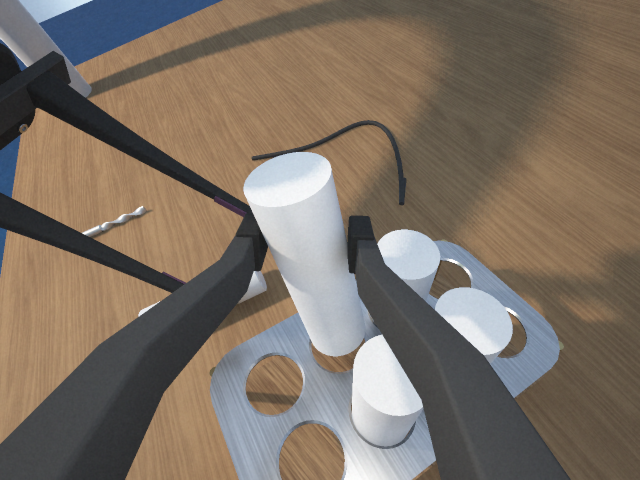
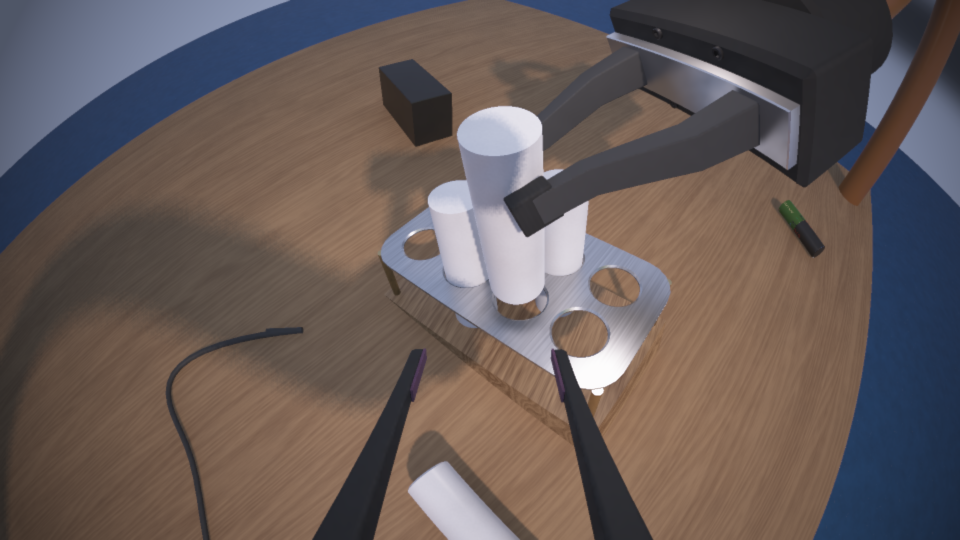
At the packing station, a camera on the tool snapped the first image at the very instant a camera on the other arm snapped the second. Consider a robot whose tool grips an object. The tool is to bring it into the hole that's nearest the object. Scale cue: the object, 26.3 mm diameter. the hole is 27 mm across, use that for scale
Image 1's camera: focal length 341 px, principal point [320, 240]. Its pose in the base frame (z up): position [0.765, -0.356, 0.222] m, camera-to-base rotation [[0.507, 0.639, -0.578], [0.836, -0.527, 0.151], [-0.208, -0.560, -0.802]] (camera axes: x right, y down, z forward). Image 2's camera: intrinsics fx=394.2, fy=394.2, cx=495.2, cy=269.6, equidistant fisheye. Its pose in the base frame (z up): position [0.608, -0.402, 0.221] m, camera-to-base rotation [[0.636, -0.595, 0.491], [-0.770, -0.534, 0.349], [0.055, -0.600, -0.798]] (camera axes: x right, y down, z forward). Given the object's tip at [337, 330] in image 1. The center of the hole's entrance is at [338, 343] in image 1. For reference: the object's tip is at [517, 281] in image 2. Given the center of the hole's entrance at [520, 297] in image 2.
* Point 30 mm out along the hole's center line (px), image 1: [336, 315]
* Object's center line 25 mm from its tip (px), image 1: [327, 300]
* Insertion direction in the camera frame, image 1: [0.06, 0.64, 0.76]
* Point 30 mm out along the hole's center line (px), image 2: [518, 255]
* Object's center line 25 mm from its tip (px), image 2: [513, 250]
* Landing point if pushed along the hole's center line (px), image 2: [518, 298]
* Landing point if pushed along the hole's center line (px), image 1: [338, 341]
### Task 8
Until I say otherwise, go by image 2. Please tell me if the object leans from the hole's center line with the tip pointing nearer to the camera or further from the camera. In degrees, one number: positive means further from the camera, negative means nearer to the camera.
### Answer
9.4
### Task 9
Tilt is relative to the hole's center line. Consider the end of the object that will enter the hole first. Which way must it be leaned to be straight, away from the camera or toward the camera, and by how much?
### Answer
Toward the camera, 9.4°
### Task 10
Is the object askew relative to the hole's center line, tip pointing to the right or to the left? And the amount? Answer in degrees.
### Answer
1.7° right
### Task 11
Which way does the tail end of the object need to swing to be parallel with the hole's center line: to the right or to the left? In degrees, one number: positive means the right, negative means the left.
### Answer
1.7
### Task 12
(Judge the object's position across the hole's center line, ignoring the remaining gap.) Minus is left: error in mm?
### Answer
-1 mm
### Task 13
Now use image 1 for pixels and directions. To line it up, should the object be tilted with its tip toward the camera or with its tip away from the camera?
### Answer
Tilt it 4.9° with its tip away from the camera.
